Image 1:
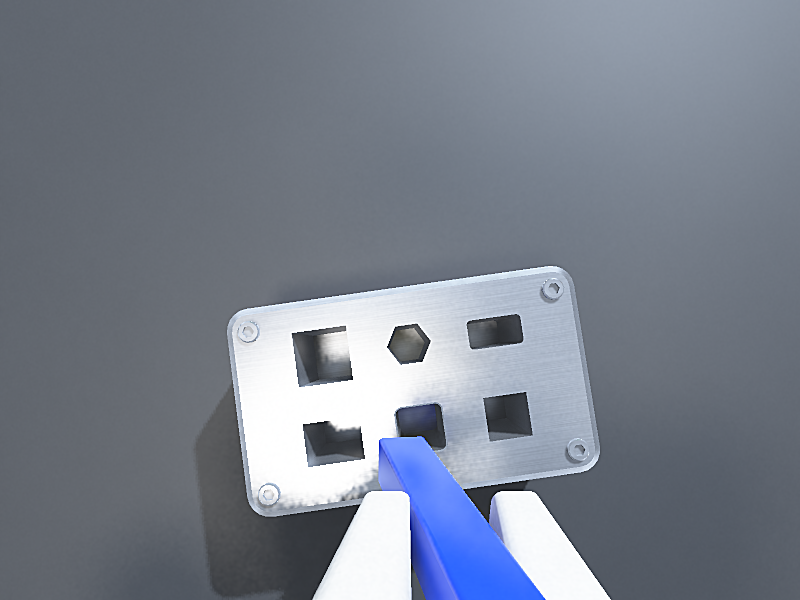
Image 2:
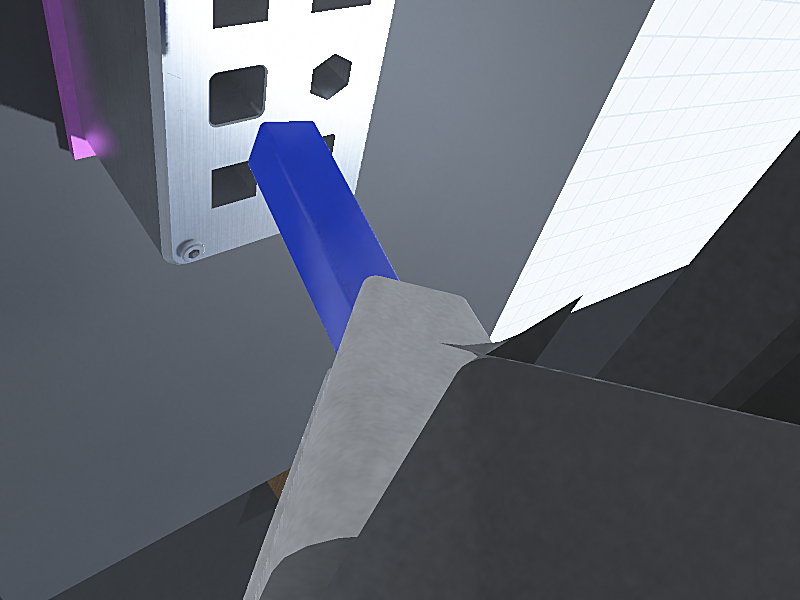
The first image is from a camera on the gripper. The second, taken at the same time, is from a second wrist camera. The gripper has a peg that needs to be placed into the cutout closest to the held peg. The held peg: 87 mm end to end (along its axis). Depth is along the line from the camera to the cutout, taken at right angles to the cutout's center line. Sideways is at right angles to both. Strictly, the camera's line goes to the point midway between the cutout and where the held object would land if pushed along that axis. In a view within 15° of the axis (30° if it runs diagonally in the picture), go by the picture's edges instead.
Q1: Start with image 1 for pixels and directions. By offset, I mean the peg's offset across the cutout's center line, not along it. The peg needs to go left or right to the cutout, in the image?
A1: Right
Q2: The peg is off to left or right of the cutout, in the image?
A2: Left
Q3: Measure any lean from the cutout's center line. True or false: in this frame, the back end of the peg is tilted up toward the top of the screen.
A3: False
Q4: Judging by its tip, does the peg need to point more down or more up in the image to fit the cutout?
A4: down
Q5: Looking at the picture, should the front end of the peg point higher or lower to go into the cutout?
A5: lower
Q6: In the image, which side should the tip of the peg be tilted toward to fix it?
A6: Right
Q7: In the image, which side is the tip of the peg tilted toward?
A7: Left
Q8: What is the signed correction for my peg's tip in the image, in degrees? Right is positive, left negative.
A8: 9°
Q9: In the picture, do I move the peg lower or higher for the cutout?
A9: Move it higher in the picture.
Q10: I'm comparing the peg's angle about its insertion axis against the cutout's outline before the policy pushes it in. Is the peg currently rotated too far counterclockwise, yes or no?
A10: No.
